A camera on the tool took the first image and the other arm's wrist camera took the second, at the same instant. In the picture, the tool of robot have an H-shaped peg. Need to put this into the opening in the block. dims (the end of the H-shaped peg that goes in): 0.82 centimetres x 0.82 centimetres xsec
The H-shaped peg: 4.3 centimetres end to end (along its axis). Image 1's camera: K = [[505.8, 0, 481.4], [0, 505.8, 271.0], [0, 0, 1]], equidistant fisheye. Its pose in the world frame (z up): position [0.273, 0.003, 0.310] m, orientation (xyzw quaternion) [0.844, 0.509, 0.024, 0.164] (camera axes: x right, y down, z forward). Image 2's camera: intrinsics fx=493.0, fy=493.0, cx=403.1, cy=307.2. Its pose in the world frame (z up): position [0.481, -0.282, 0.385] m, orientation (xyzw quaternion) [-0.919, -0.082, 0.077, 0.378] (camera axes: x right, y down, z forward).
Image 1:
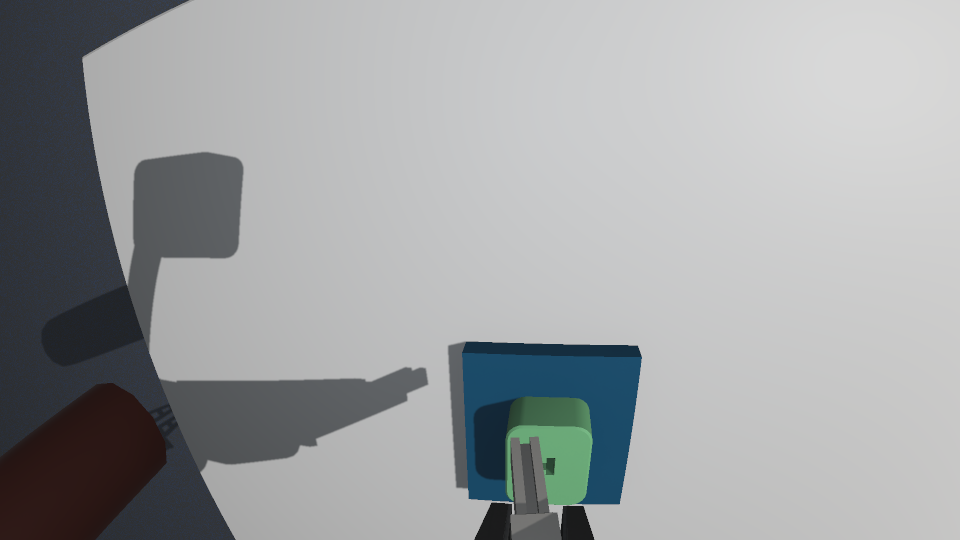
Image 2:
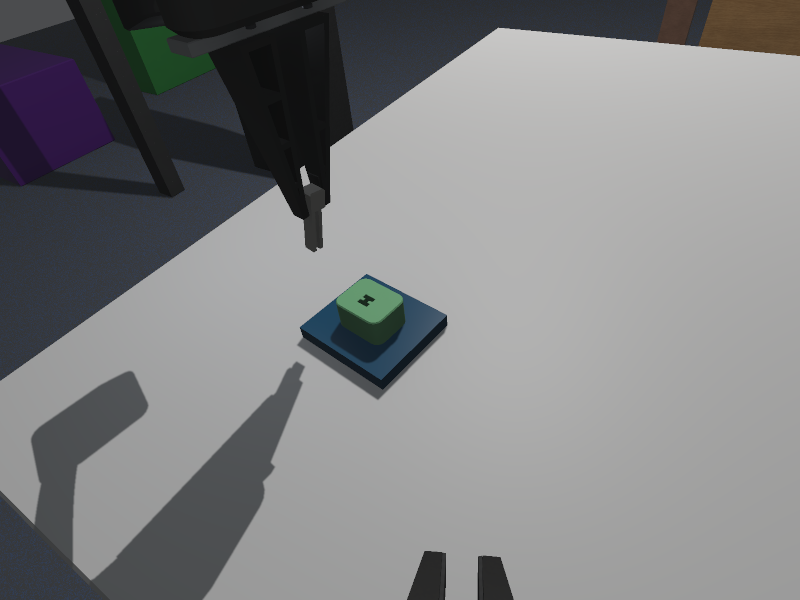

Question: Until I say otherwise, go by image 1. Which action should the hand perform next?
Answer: Tilt the H-shaped peg's tail end 8 degrees left and 5 degrees to the near side, pivoting on its tip. Move the H-shaped peg 6.7 mm right and 35.3 mm to the far side. Then guide it straight in.
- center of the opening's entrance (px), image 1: (542, 466)
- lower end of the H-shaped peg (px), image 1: (524, 447)
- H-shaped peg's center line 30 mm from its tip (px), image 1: (532, 525)
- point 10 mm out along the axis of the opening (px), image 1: (542, 483)
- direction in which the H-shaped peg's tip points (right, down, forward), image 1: [-0.01, -0.39, 0.92]
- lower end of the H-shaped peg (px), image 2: (314, 247)
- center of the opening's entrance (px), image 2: (366, 300)
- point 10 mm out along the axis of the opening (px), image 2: (364, 289)
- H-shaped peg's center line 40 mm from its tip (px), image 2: (311, 193)
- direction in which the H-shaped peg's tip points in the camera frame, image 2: [-0.08, 0.74, 0.67]
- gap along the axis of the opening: 34.1 mm
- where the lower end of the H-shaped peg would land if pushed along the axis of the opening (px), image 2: (324, 285)
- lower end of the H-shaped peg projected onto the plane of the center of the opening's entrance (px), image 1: (529, 389)
